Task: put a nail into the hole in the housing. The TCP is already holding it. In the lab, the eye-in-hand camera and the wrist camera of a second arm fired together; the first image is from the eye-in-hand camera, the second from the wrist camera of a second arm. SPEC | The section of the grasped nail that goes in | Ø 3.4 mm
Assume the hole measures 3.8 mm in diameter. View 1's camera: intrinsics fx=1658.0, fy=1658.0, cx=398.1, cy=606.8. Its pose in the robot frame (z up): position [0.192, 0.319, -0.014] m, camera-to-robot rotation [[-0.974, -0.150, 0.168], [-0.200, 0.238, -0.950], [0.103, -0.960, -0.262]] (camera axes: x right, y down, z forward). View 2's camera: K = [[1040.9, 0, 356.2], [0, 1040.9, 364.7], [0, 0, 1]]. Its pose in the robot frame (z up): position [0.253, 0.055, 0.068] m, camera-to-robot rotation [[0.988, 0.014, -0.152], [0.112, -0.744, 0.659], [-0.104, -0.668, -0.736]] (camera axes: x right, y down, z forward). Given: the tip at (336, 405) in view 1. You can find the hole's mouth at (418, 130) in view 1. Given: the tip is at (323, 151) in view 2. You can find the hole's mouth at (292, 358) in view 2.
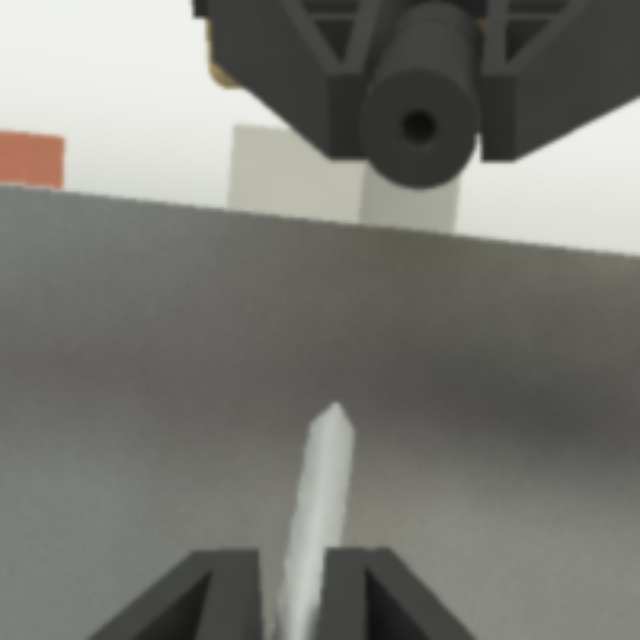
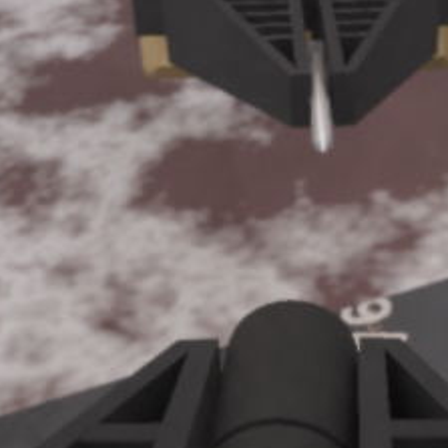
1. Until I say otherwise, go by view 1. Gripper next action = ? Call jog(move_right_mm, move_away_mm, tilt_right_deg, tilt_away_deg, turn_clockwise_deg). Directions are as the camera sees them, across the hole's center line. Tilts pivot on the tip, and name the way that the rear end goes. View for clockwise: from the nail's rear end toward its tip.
jog(1.3, -1.6, -3, 1, 0)
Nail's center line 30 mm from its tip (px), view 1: (304, 609)
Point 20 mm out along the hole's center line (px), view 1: (405, 187)
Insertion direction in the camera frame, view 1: [0.08, -0.53, 0.84]
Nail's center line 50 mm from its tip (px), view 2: (317, 71)
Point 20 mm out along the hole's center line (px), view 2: (300, 276)
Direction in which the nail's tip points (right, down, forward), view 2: [0.05, 0.50, -0.86]
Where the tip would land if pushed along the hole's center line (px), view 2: (308, 369)
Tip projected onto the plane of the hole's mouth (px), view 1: (404, 141)
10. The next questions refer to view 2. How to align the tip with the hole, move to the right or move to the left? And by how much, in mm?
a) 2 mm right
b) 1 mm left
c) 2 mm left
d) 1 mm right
c
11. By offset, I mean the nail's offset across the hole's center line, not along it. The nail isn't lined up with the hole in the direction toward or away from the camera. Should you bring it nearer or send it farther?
Nearer
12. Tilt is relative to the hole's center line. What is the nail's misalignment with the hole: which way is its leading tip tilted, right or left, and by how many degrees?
Right, 2.6 degrees
